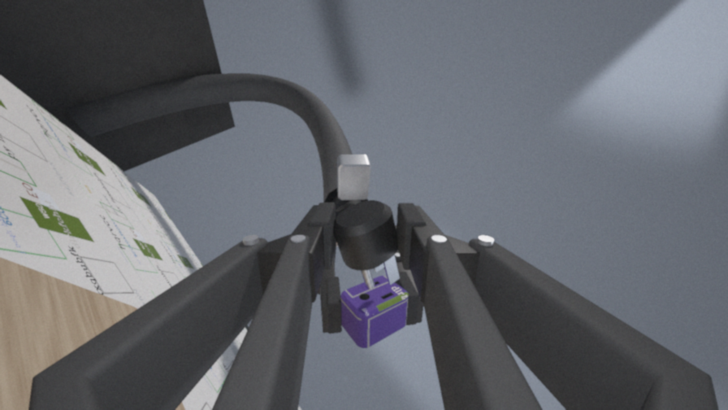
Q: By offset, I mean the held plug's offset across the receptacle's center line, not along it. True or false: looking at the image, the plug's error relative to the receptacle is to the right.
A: True

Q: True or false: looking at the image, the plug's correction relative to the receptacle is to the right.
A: False

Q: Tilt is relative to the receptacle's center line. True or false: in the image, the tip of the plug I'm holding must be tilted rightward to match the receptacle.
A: False

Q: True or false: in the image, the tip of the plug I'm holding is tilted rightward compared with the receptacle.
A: True

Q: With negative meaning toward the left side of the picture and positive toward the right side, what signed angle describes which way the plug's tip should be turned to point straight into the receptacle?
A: -13.1°

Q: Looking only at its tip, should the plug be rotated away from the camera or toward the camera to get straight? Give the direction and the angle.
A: Toward the camera, 11.1°

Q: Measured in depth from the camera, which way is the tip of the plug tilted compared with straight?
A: Away from the camera

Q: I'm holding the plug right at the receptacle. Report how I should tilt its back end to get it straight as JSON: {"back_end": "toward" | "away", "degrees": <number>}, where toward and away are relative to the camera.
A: {"back_end": "away", "degrees": 11.1}

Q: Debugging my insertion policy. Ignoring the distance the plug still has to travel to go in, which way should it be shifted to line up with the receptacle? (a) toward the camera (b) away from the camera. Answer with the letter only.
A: b

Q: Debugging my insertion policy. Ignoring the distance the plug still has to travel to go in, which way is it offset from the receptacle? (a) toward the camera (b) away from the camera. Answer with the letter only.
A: a

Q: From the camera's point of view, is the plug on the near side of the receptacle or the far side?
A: The near side.
